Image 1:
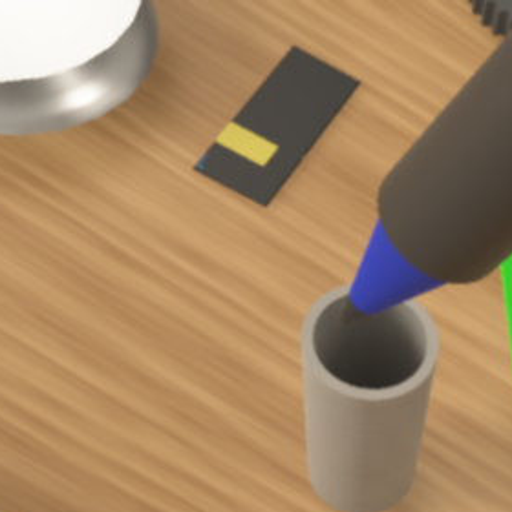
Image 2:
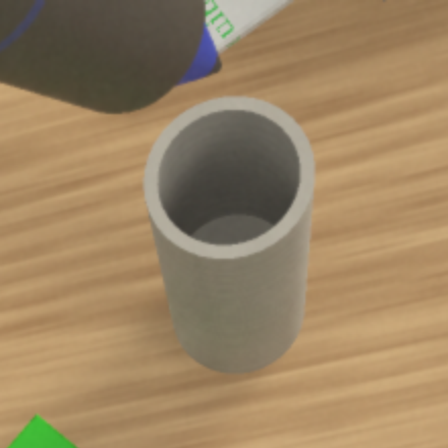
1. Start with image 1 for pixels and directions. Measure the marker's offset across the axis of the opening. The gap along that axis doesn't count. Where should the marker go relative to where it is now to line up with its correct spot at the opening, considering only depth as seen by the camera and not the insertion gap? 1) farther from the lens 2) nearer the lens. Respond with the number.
1
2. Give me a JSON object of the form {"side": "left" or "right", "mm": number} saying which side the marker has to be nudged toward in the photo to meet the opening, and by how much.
{"side": "right", "mm": 4}
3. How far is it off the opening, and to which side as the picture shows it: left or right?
4 mm to the left
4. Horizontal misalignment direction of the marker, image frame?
left
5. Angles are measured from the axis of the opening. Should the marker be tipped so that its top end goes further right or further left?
left
